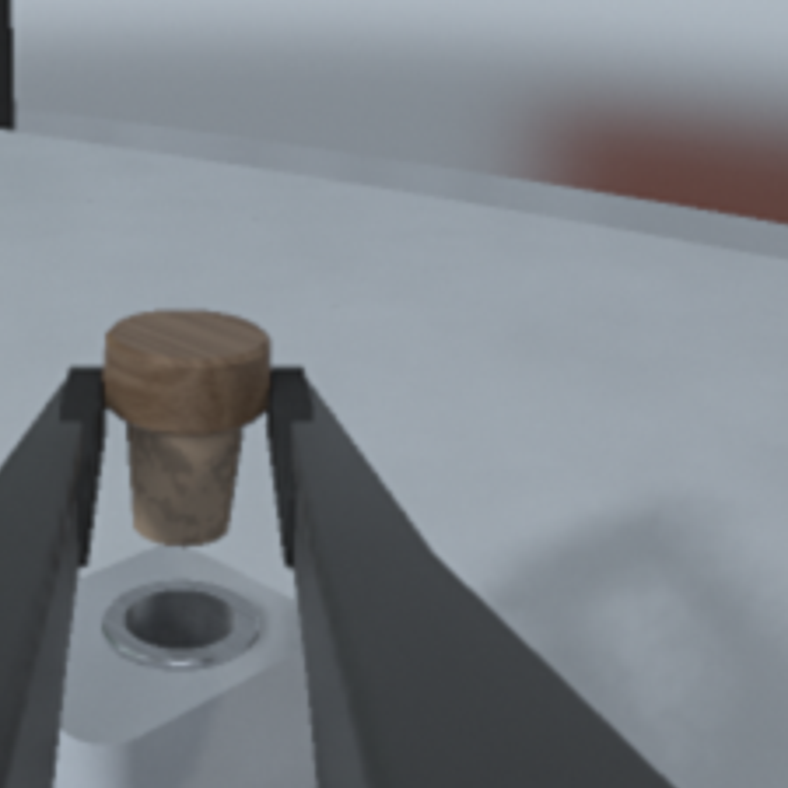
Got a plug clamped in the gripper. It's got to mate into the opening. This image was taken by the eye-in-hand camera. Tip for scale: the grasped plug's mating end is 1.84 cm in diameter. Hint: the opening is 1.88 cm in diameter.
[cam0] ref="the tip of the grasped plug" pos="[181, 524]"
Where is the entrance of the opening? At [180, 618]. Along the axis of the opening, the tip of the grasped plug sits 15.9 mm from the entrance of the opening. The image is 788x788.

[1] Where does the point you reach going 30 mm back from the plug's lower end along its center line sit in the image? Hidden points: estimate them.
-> [187, 350]
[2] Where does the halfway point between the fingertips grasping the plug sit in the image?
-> [186, 397]
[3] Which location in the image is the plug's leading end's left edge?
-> [133, 523]
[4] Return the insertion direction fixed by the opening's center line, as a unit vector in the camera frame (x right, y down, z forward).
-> [0.00, 0.95, 0.30]
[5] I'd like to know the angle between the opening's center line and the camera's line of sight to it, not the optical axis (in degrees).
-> 58 deg
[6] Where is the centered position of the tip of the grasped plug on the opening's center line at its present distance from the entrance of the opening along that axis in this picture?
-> [180, 534]
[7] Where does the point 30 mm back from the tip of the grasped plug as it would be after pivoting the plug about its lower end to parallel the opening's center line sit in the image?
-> [181, 351]
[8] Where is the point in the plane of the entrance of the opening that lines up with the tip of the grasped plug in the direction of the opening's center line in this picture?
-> [181, 607]
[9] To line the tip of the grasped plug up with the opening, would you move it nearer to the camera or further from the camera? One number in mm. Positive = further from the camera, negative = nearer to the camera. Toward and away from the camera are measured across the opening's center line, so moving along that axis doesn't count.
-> -3.5
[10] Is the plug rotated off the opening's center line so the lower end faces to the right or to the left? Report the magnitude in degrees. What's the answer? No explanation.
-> Left, 2 deg
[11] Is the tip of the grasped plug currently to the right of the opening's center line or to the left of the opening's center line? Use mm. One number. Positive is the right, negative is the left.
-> +0.1
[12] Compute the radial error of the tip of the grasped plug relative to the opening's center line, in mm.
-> 3.5 mm
